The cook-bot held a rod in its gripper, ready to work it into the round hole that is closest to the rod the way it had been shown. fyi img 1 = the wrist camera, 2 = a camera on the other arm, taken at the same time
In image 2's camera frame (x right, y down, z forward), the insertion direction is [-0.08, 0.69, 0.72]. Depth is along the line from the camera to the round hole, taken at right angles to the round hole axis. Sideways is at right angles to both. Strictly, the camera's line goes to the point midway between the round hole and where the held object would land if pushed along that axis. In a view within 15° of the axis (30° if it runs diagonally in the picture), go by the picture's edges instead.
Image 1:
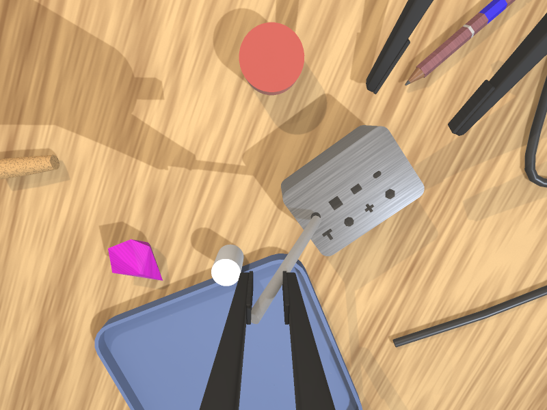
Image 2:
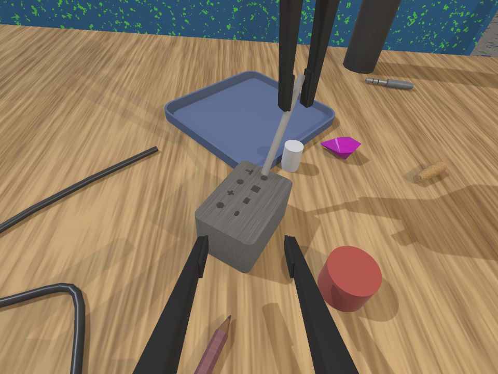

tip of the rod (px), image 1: (316, 219)
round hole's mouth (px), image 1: (315, 217)
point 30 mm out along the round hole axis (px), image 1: (323, 234)
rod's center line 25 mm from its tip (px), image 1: (299, 246)
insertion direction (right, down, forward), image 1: [-0.01, -0.23, 0.97]
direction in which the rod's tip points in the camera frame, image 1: [0.42, -0.48, 0.77]
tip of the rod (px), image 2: (264, 174)
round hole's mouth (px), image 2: (264, 178)
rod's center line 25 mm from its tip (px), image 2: (276, 142)
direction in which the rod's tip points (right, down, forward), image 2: [-0.33, 0.90, 0.29]
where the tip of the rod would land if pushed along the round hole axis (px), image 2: (263, 177)
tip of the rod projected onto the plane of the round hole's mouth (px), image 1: (315, 218)

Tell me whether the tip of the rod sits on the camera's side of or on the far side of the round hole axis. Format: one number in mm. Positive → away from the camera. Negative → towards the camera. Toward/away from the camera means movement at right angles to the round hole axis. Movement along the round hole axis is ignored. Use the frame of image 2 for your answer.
+0.4

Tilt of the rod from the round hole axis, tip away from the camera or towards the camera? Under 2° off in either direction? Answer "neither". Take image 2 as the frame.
towards

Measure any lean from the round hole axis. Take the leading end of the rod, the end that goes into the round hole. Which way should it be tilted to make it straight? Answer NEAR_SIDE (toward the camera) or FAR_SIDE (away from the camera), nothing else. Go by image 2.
FAR_SIDE

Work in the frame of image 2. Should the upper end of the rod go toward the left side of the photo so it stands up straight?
Yes

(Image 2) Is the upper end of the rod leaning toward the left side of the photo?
No
